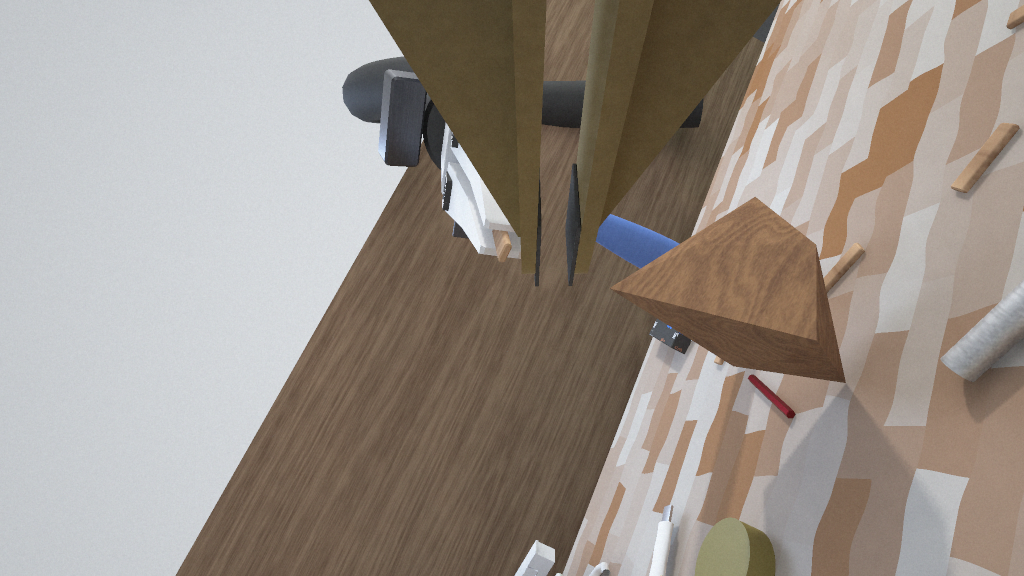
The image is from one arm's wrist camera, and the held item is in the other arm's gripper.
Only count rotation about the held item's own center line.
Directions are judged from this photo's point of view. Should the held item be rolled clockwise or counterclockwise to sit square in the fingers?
counterclockwise
